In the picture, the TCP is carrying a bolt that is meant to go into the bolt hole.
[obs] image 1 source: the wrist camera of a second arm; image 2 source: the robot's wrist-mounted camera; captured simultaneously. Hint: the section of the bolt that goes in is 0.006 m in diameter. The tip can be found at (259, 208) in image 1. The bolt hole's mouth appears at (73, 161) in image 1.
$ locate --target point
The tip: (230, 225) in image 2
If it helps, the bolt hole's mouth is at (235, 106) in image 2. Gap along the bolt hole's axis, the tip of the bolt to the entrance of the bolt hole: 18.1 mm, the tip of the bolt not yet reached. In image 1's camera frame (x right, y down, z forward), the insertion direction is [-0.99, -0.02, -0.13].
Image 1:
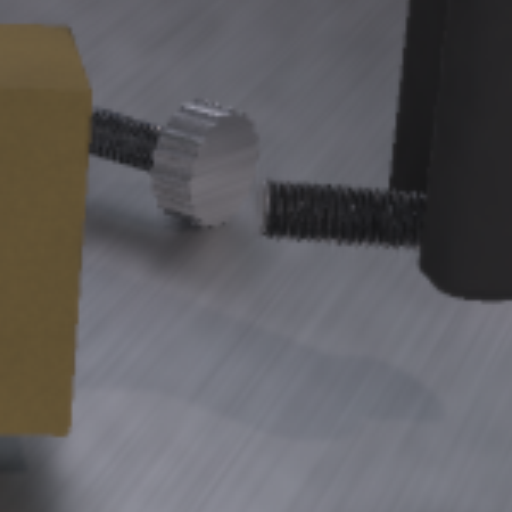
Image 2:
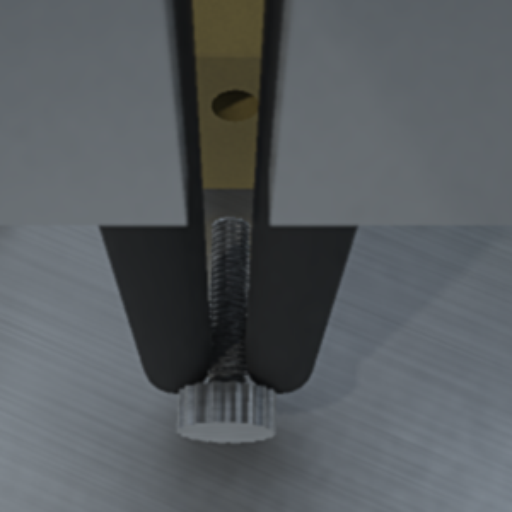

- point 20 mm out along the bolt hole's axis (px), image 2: (235, 223)

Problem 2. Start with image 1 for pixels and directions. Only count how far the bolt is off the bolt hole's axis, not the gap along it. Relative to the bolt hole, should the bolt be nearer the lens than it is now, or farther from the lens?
Nearer

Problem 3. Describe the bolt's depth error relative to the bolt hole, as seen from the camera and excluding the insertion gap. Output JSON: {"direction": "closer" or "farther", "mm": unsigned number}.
{"direction": "farther", "mm": 0.7}
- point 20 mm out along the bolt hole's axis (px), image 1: (281, 167)
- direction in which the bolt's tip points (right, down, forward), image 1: [-0.99, -0.08, -0.12]
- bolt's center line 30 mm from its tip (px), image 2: (226, 416)
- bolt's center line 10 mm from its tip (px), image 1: (361, 217)
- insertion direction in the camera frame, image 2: [0.00, -0.97, 0.24]

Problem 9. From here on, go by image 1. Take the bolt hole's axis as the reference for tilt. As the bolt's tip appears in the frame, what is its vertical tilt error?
Tip tilted up

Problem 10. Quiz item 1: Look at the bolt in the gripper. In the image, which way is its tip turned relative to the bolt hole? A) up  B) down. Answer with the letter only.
A
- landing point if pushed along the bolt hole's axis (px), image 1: (71, 203)

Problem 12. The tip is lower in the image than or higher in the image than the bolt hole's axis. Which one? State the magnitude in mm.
lower, 4.0 mm

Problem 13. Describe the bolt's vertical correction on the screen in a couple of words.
Move it up
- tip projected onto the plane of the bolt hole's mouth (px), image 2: (230, 122)
